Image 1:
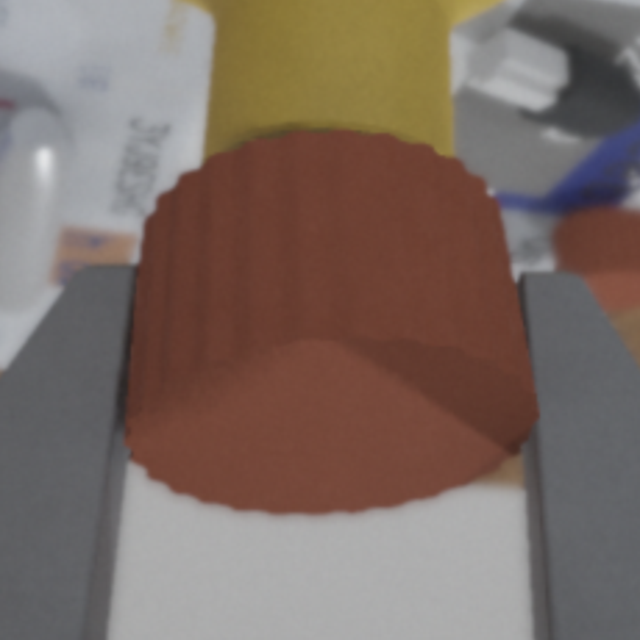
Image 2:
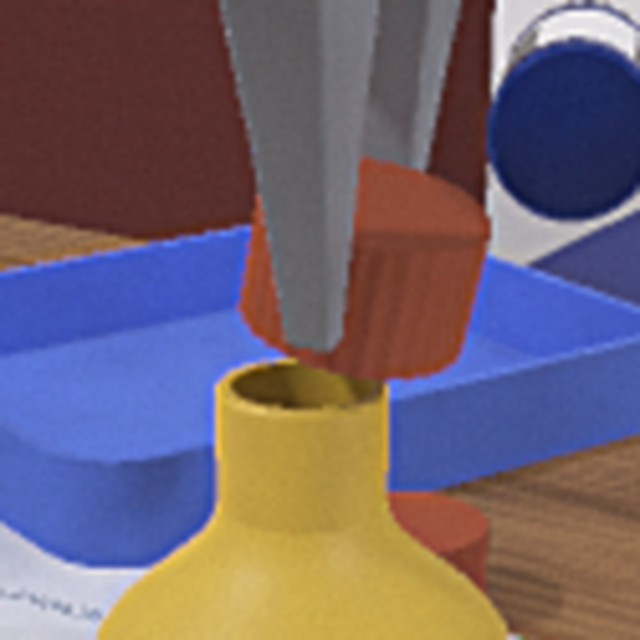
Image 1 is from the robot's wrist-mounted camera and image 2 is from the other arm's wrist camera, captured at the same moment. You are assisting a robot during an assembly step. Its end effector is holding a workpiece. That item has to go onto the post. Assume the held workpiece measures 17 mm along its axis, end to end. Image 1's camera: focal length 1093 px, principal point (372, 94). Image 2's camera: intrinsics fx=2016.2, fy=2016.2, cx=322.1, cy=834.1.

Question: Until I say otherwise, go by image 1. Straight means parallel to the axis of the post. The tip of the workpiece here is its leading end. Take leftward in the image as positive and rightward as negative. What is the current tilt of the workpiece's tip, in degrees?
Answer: 4°
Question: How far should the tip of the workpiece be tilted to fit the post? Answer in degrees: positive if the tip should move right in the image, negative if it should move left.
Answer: +4°
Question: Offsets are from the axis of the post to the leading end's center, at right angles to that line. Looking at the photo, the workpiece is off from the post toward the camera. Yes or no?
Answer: Yes
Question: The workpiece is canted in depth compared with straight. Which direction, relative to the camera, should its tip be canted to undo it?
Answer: Toward the camera
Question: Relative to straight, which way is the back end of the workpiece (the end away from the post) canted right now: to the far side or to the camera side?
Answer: Camera side
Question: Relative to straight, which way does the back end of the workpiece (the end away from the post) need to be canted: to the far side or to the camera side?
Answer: Far side
